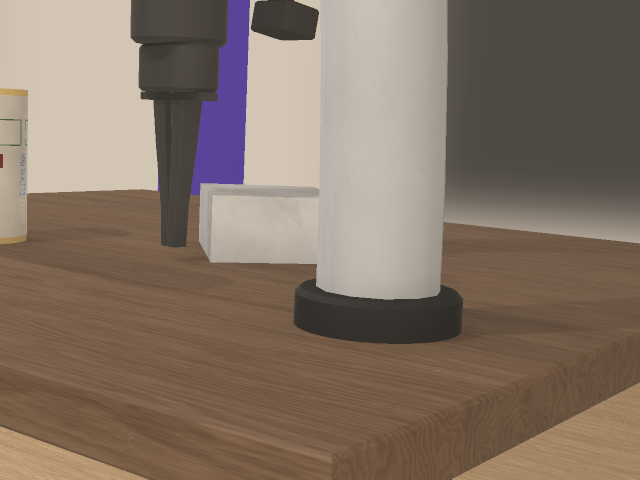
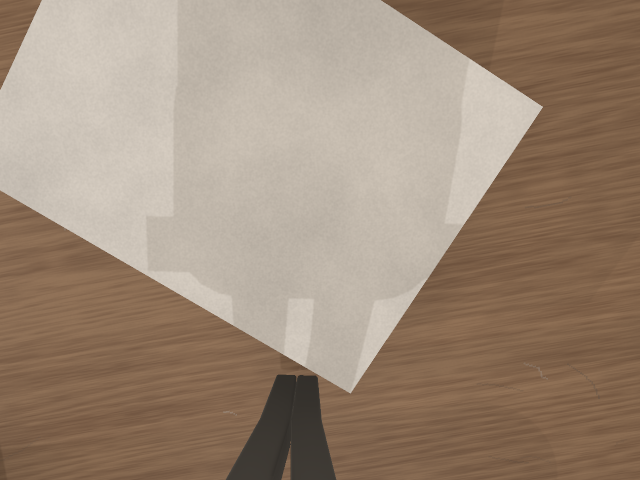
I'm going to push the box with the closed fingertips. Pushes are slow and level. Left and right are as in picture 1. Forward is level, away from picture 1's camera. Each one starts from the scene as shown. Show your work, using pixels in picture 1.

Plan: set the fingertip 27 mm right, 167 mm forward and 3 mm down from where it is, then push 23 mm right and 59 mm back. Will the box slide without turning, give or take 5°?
Center of mass: (266, 221)
Path: (230, 228) to (251, 236)
The line of the push goes through the center of mass.
That leaves almost no lever to turn it.
Answer: Yes

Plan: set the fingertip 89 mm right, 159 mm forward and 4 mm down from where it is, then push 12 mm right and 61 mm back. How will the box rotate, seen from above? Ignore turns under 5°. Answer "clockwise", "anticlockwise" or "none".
Center of mass: (266, 221)
Path: (297, 233) to (309, 241)
Looking along the push, its line passes 40 mm left of the center of mass.
Pushing on the left turns it clockwise.
Answer: clockwise

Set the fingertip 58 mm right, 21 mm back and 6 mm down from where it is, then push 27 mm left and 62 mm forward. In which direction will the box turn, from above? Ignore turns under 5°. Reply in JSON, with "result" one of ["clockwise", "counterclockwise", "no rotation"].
Center of mass: (266, 221)
Path: (249, 261) to (221, 249)
Looking along the push, its line passes 42 mm left of the center of mass.
Pushing on the left turns it clockwise.
Answer: {"result": "clockwise"}

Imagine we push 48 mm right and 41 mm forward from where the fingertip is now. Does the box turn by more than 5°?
Center of mass: (266, 221)
Path: (173, 245) to (241, 242)
Looking along the push, its line passes 13 mm right of the center of mass.
Pushing on the right turns it counterclockwise.
Answer: Yes.

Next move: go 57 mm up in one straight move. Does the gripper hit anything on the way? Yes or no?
Path of the gripper's tip: (173, 245) to (175, 169)
Height above the table: 11 mm to 68 mm
Nothing is in the way.
Answer: No
